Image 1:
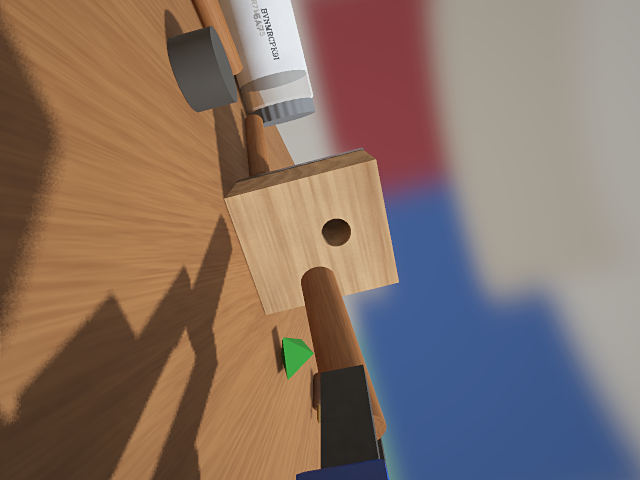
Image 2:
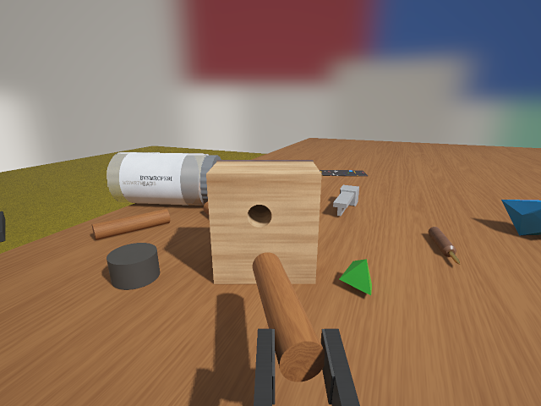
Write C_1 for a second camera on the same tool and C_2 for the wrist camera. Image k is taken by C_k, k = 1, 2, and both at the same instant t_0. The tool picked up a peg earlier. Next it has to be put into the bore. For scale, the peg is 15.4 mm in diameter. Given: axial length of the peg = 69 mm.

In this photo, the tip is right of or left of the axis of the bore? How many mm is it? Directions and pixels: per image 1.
Left, 12.8 mm
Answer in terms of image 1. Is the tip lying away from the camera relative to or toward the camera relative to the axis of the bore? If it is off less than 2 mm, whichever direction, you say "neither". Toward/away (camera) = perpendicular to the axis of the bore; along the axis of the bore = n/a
Away
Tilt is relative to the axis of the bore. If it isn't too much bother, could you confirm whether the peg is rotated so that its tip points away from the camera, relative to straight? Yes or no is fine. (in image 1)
No
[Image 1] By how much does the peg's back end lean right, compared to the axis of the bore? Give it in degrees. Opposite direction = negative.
5
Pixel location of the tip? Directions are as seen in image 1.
(318, 281)
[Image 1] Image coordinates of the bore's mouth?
(336, 232)
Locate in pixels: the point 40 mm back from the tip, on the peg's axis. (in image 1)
(337, 351)
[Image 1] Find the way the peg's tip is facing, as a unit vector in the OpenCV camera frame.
[-0.17, -0.50, 0.85]
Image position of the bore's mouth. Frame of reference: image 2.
(259, 216)
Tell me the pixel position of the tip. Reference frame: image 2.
(266, 265)
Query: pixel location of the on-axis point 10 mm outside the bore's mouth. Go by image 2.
(258, 222)
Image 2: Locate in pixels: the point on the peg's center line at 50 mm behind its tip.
(288, 324)
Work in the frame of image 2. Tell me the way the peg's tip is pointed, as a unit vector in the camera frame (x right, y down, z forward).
[-0.18, -0.25, 0.95]
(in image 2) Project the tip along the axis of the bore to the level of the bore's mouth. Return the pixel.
(267, 234)
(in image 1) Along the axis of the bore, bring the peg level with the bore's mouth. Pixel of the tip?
(314, 246)
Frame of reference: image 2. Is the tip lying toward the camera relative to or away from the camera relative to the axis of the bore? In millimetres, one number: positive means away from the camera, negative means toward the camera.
12.9
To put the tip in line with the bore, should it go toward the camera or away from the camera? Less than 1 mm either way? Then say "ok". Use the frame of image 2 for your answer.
Toward
